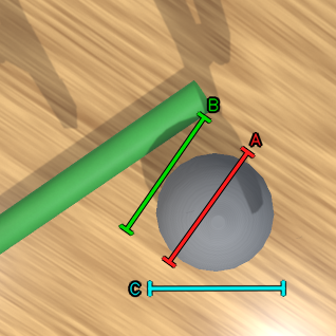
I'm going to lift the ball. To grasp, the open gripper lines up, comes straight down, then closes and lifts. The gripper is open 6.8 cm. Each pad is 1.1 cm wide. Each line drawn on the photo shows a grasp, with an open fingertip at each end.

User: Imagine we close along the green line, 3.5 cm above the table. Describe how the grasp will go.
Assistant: It slips out as the fingers close.
